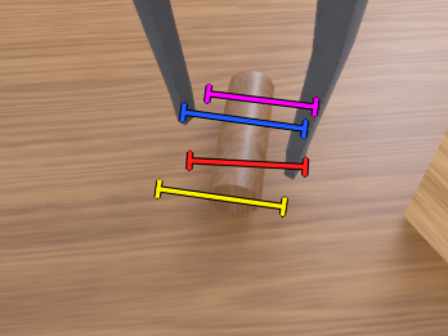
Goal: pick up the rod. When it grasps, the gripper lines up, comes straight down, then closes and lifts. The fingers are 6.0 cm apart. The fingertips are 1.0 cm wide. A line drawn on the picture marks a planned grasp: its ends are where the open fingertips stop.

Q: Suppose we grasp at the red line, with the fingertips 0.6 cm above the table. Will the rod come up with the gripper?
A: Yes
